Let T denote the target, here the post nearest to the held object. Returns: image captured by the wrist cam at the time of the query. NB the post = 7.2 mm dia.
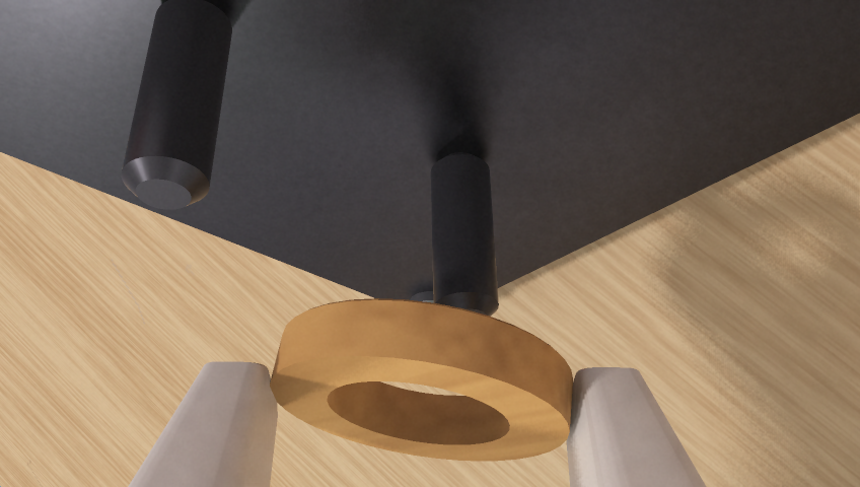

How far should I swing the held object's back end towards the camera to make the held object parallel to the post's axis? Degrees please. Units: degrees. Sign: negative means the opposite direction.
1
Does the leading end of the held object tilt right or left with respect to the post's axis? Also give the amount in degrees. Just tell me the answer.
10° right
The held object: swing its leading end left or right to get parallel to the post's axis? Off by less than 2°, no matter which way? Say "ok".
Left
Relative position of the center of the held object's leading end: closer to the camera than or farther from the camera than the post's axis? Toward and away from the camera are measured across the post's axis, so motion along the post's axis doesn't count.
Closer
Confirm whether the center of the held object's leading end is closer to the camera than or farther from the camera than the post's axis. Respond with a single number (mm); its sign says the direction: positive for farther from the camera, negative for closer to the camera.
-3
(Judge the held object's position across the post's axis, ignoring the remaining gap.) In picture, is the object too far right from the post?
No
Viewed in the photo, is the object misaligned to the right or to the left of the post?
Left
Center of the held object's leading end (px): [426, 363]
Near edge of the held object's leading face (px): [419, 299]
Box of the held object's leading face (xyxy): [283, 297, 572, 413]
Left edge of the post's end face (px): [446, 318]
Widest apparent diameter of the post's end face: 41 px
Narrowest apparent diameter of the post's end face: 18 px
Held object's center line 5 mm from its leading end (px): [418, 409]
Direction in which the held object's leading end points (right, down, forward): [0.15, -0.86, 0.49]
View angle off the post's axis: 64°
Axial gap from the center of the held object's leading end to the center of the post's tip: 6 mm
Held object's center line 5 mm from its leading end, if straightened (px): [427, 409]
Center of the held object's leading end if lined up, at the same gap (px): [469, 371]
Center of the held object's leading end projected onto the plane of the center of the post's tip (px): [425, 308]
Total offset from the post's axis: 5 mm
